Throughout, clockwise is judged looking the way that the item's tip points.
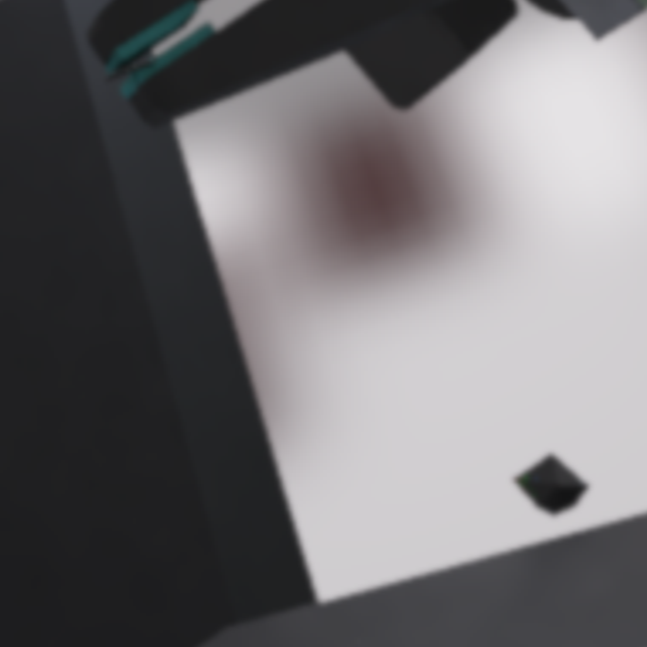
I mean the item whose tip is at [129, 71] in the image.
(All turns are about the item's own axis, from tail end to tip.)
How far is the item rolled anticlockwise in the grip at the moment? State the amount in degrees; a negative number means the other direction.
19
